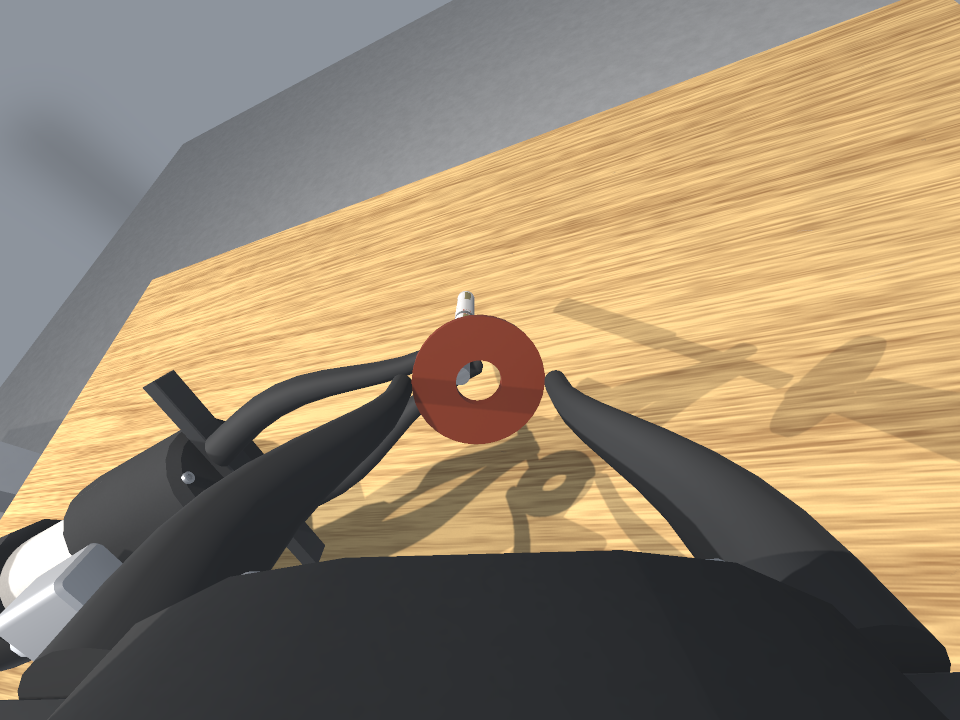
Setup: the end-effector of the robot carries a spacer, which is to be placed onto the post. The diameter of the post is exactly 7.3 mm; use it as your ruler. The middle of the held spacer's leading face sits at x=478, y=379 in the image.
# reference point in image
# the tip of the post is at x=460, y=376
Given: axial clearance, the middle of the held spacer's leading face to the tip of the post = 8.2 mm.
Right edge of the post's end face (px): x=469, y=376
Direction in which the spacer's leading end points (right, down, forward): [-0.09, -0.25, 0.96]
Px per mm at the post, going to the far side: 2.4
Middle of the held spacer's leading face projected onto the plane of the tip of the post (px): x=477, y=370
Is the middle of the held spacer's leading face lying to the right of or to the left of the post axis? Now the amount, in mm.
Right, 6.6 mm
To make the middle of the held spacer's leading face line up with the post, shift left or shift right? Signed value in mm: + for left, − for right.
6.6
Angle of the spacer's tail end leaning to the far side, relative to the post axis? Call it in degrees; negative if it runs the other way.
-6
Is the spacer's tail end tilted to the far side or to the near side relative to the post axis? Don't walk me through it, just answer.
Near side
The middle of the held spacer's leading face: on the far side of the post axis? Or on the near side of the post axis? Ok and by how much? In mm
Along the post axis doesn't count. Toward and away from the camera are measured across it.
Near side, 2.5 mm
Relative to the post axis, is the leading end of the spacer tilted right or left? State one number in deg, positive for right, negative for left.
-4
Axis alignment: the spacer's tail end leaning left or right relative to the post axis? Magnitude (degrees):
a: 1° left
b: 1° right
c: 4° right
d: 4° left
c
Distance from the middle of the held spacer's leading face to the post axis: 7.1 mm
